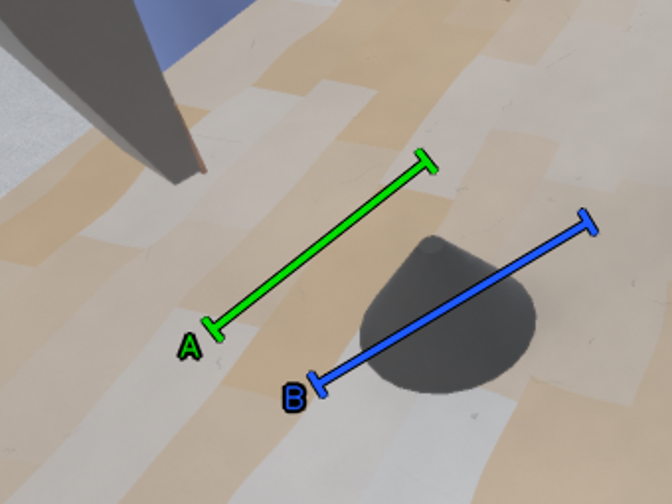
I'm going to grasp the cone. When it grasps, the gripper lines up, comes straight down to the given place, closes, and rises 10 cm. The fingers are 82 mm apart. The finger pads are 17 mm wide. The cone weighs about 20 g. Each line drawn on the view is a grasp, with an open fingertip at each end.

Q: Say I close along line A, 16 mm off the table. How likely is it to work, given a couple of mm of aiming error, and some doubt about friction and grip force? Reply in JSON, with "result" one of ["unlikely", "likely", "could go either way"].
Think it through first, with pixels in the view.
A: Open fingertips: (212, 329) and (426, 161)
Way in: clear.
Between the pads: nothing. They close 16 mm to the side of it.
Answer: {"result": "unlikely"}
